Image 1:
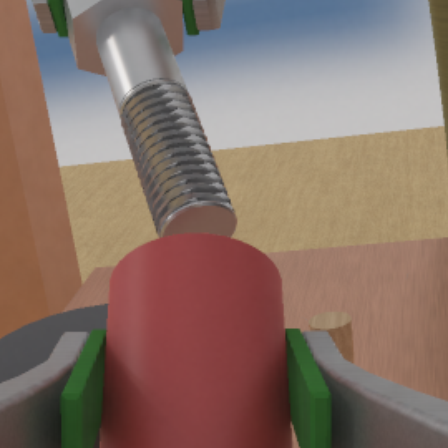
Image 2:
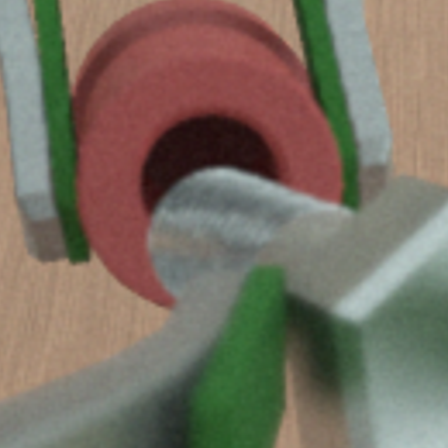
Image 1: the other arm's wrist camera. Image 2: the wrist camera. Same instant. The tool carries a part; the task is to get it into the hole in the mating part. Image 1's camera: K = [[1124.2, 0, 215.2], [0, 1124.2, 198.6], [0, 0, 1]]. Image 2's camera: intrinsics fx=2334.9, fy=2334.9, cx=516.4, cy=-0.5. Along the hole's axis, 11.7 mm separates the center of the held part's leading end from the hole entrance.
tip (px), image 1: (199, 232)
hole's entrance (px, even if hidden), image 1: (195, 286)
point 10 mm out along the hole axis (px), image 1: (195, 229)
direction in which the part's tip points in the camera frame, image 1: [0.27, 0.71, -0.65]
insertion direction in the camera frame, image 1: [0.01, 0.75, -0.66]
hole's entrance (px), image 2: (210, 185)
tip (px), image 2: (215, 238)
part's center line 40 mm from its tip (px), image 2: (391, 320)
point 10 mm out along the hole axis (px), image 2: (215, 202)
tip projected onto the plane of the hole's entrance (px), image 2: (209, 215)
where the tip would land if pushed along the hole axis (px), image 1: (199, 297)

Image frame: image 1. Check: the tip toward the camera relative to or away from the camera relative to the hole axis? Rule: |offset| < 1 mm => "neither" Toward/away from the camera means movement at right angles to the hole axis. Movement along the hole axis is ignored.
away

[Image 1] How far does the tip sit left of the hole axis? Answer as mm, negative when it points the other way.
-0.5
